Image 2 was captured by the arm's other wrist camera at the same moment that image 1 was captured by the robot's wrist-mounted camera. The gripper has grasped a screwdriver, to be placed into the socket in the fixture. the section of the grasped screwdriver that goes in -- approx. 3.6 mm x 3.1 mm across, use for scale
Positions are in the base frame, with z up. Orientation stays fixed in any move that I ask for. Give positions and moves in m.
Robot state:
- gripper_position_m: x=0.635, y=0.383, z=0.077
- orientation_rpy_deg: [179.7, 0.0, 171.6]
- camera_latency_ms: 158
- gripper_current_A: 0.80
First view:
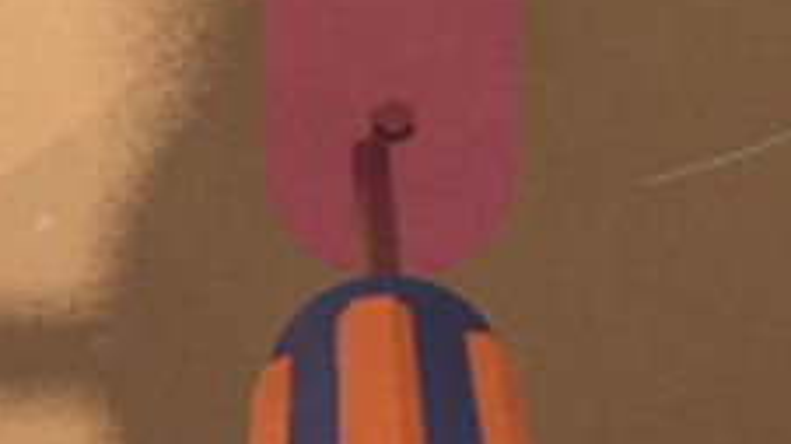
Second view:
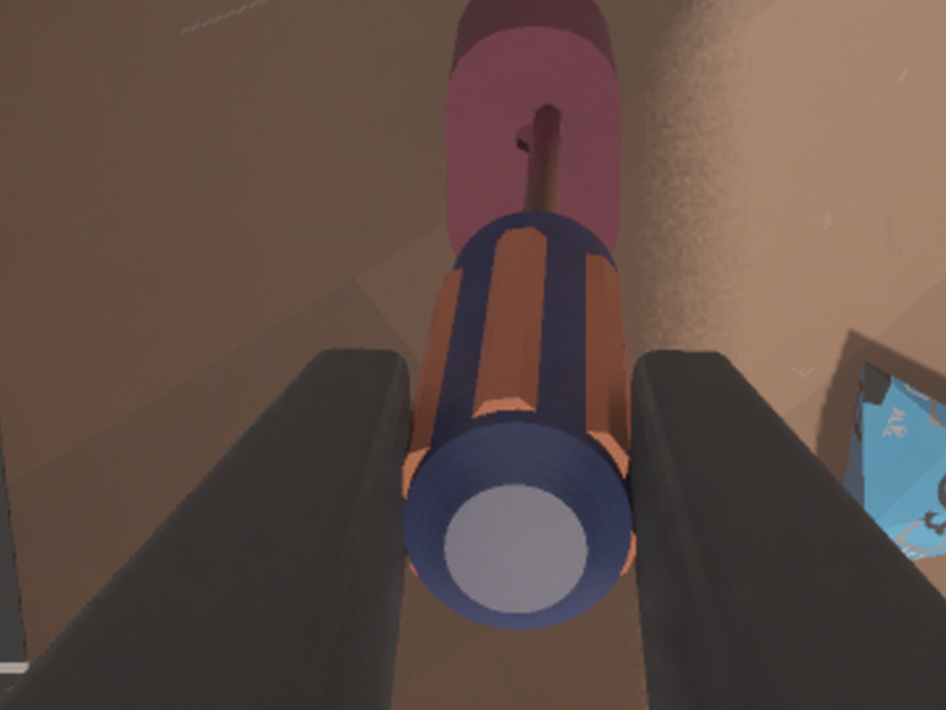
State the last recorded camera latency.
158 ms
